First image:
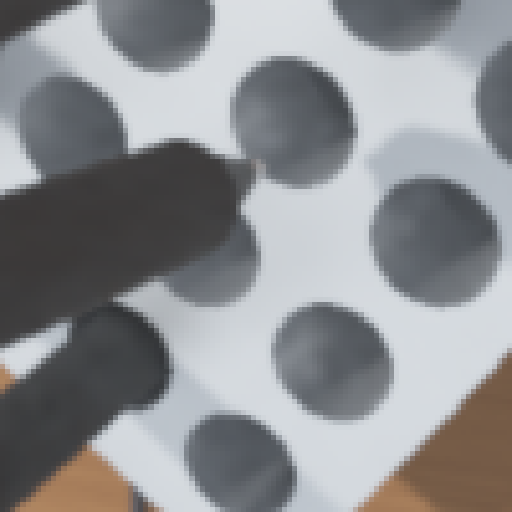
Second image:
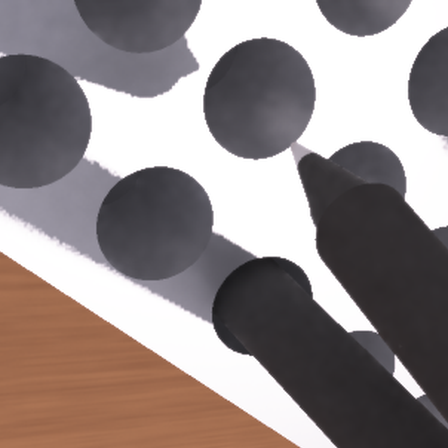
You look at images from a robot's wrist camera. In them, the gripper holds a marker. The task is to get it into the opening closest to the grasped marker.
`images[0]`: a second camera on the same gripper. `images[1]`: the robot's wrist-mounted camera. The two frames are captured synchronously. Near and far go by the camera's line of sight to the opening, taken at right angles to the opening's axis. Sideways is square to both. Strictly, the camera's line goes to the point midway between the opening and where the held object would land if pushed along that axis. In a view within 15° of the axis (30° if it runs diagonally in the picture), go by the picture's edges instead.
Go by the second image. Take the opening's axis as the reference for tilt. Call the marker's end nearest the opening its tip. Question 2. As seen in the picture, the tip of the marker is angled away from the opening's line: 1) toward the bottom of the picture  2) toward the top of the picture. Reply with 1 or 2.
2
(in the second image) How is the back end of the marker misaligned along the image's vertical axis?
Tilted down
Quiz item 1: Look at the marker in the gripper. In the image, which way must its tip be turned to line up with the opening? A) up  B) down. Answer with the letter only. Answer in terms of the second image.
B
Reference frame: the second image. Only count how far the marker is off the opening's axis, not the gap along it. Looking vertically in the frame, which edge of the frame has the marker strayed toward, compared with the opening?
The bottom edge
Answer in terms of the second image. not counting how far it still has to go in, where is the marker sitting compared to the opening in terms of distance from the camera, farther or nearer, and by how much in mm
nearer, 3.1 mm
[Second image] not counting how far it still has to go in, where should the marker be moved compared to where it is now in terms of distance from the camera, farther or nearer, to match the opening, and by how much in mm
farther, 3.1 mm
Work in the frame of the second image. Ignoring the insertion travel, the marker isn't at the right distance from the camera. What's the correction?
Move it farther from the camera.
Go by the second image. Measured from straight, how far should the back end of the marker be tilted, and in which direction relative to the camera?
6°, toward the camera
